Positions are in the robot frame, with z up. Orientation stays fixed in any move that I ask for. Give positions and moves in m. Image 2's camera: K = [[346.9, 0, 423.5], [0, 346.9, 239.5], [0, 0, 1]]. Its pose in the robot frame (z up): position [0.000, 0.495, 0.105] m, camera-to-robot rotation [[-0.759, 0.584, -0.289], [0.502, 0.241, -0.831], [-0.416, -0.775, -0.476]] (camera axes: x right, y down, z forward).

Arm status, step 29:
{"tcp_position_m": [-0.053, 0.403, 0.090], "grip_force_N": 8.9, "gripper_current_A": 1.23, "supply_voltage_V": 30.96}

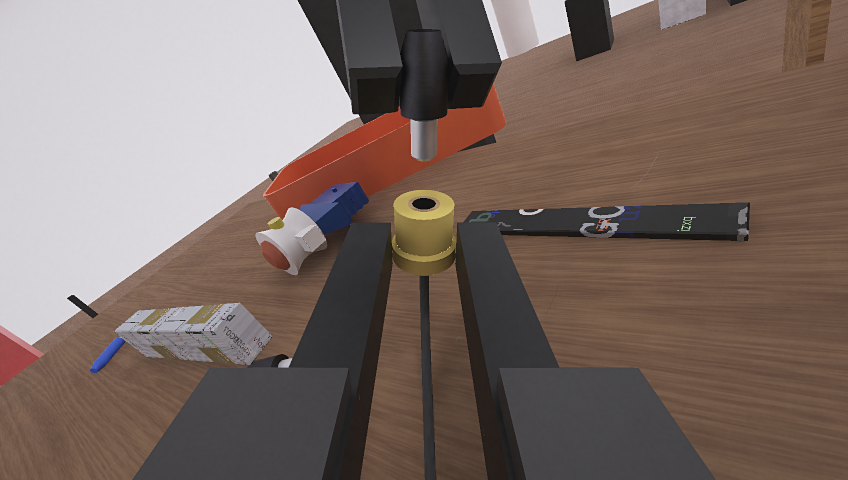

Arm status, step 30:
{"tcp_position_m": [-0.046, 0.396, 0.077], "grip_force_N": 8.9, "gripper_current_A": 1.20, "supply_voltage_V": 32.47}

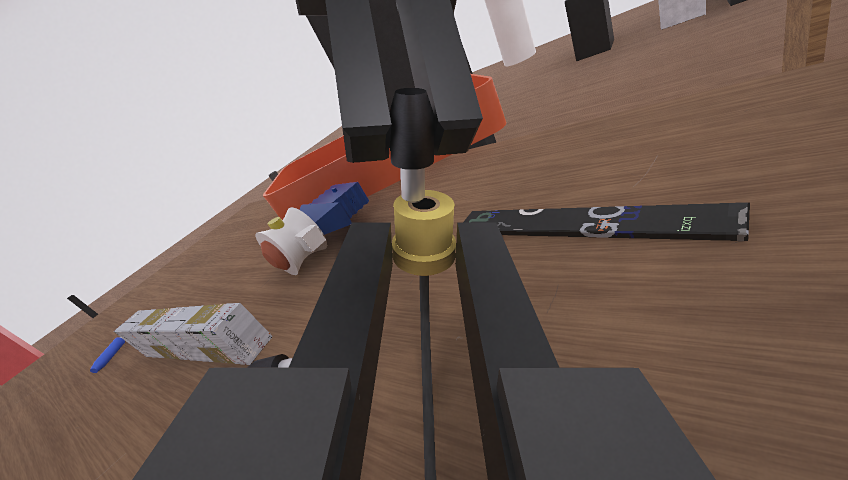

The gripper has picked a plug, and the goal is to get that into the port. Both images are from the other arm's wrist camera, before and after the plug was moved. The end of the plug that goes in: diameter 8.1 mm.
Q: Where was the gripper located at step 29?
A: [-0.053, 0.403, 0.090]
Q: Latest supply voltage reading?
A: 32.47 V
